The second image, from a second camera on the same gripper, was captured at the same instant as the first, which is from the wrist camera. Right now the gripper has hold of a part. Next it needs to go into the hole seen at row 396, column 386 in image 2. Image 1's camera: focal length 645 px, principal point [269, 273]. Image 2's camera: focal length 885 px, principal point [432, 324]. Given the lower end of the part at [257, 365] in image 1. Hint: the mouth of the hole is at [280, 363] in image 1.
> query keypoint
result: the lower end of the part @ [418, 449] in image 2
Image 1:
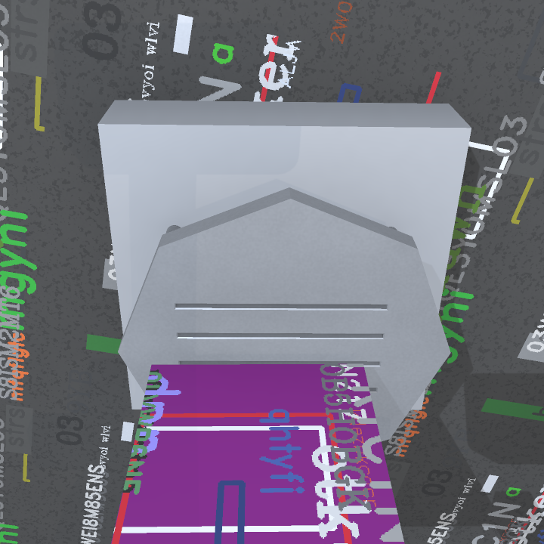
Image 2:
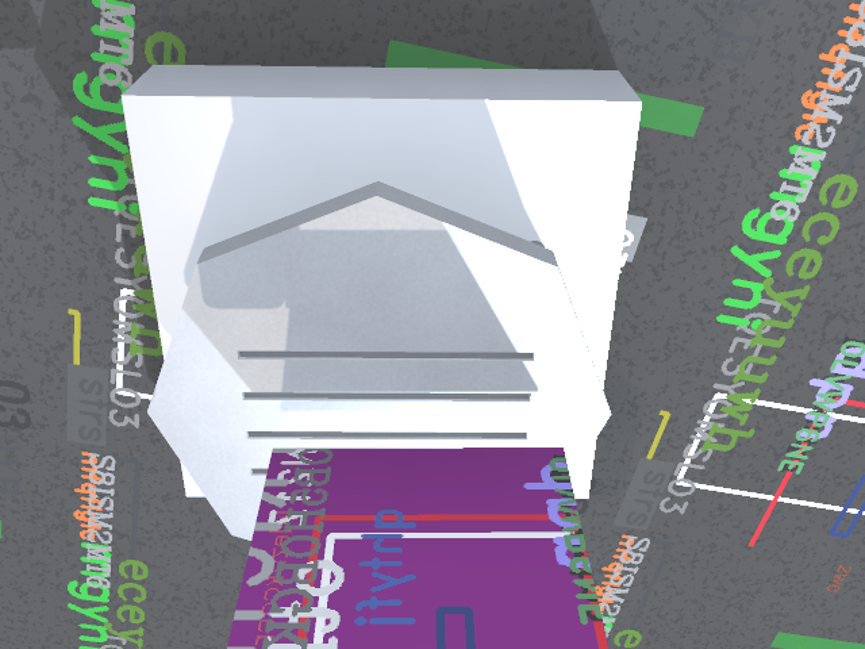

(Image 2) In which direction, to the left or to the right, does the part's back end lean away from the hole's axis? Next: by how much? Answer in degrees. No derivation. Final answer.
0°
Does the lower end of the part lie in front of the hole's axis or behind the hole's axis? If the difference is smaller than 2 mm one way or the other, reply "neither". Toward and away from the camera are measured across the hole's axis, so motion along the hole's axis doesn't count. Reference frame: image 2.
Behind
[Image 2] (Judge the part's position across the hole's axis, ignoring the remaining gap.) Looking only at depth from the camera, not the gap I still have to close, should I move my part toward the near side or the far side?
Toward the near side.
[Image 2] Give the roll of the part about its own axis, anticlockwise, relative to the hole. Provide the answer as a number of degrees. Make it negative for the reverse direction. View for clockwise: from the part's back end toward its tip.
0
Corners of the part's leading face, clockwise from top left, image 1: [157, 364], [357, 363], [357, 366], [157, 367]
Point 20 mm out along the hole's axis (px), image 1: [282, 414]
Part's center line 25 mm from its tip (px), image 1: [257, 435]
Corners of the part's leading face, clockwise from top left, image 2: [280, 447], [556, 447], [555, 450], [280, 451]
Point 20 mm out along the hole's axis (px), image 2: [383, 463]
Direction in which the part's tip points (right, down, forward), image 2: [-0.01, -0.50, 0.86]
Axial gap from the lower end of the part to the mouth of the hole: 8 mm
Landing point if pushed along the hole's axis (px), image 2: [418, 422]
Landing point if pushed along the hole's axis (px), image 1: [257, 345]
